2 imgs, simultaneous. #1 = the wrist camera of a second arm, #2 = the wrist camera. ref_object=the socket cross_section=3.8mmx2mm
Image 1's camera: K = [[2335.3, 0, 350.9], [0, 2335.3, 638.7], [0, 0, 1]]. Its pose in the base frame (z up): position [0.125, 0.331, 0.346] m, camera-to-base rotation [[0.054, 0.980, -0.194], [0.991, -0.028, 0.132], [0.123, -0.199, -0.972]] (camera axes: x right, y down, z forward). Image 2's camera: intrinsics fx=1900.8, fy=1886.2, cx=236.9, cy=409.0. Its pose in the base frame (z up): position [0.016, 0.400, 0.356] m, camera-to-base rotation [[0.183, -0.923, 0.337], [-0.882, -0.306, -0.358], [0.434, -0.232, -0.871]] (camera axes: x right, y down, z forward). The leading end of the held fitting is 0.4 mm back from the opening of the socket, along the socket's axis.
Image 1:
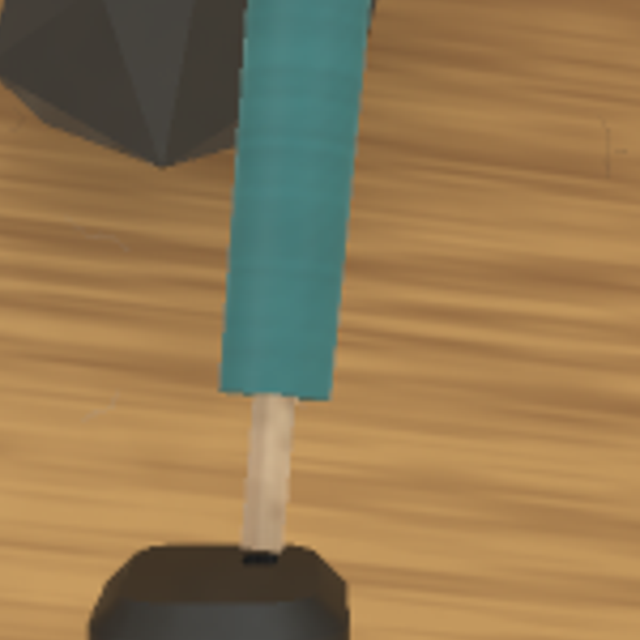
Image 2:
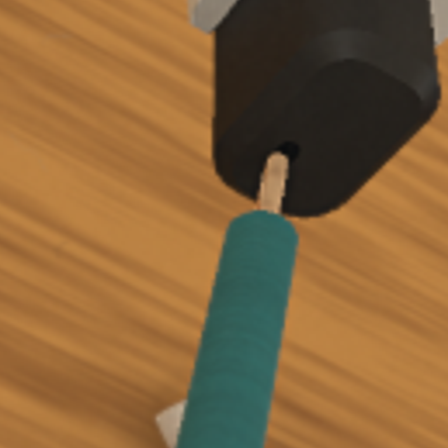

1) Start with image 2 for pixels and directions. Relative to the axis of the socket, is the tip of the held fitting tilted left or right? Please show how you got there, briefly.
Tip at [276, 166]
20 mm back along its center line: [241, 338]
If it were straight, that would be at [281, 328]
The difference has a component of 40.4 px left
At about 12.22 px/mm, that's 40.4 / 12.22 = 3.3 mm
Its back end leans asin(3.3 / 20) = 9° that way, so its tip points right
Answer: right

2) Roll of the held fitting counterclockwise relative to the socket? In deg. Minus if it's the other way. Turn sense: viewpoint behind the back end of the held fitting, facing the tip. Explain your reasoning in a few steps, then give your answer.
Across its tip, its midline runs from [266, 163] to [286, 169]
Matched to the socket, that would run from [267, 161] to [284, 171]
So it's rolled about 21° counterclockwise
Answer: 21

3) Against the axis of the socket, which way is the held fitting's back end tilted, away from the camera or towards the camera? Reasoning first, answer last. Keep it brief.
If it were straight, the held fitting would be seen about 41° from end-on
It's seen about 46° from end-on
Its back end leans 46 - 41 = 5° away from the camera, so its tip points towards the camera
Answer: away
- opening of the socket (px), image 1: [260, 559]
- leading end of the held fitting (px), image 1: [261, 549]
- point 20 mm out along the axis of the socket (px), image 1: [257, 204]
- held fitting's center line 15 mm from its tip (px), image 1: [283, 288]
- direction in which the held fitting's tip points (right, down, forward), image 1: [-0.09, 0.99, 0.06]
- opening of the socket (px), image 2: [283, 156]
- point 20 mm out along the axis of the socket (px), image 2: [288, 318]
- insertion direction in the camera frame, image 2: [-0.01, -0.75, 0.66]
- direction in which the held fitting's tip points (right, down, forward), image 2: [0.15, -0.79, 0.59]
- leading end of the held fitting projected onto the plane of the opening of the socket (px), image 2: [276, 163]
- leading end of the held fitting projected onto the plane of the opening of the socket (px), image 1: [261, 556]

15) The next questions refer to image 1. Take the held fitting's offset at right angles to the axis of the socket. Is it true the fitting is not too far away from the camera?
No

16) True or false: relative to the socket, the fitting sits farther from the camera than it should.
True

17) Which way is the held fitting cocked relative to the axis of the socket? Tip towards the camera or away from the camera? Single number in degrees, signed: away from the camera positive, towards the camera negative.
-9

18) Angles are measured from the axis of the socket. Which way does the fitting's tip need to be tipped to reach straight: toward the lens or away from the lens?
Away from the lens, by 9°.
